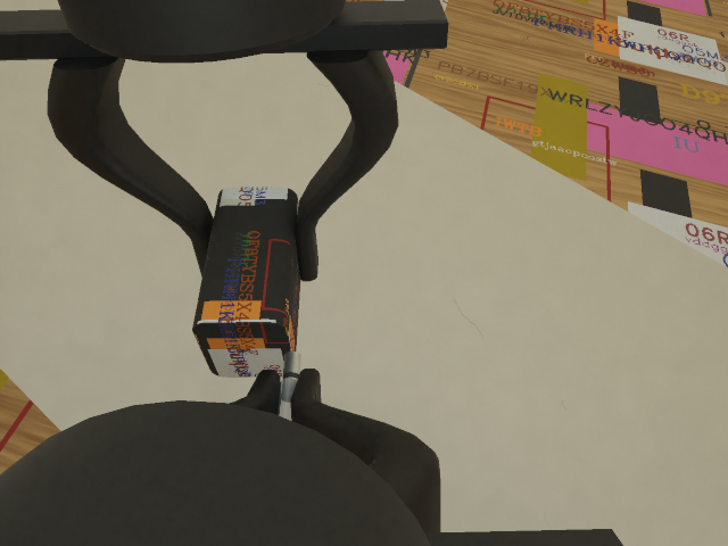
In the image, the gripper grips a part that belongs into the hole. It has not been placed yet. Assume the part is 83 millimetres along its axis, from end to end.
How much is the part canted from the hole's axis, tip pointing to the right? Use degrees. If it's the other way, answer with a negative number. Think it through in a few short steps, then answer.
Tip at [292, 354]
10 mm back along its center line: [290, 390]
If it were straight, that would be at [290, 390]
The difference has a component of 0.0 px to the right
At about 3.99 px/mm, that's 0.0 / 3.99 = 0.0 mm
Its back end leans asin(0.0 / 10) = 0° that way
So: 0

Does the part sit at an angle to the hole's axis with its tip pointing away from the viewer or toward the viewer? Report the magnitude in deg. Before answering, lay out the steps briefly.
Tip at [292, 354]
10 mm back along its center line: [290, 390]
If it were straight, that would be at [290, 390]
The difference has a component of 0.0 px toward the viewer
At about 1.71 px/mm, that's 0.0 / 1.71 = 0.0 mm
Its back end leans asin(0.0 / 10) = 0° that way
So: 0°
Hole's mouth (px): [242, 350]
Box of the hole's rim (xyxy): [233, 346, 251, 354]
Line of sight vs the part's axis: 62°
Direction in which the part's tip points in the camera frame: [-0.02, -0.80, 0.60]
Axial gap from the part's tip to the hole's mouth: 0.7 mm
